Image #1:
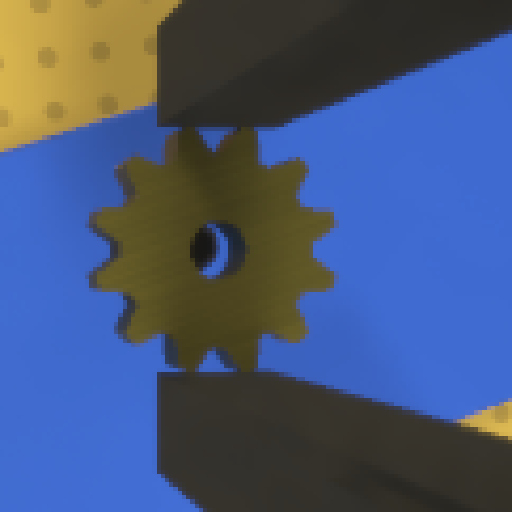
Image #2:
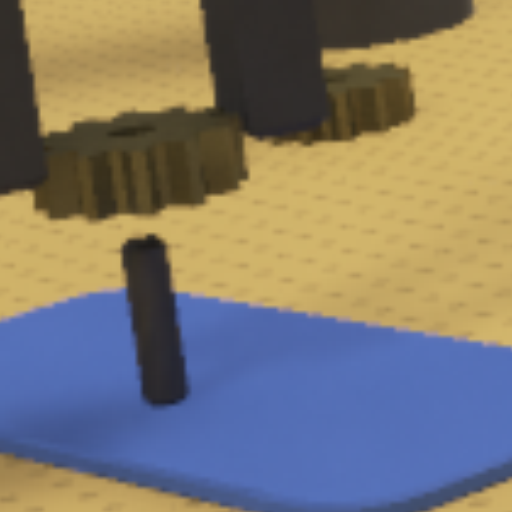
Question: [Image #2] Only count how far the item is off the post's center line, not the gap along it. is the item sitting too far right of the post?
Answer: yes
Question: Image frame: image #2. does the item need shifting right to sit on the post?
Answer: no
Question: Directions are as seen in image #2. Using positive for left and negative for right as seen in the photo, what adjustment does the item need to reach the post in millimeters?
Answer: +0.9 mm
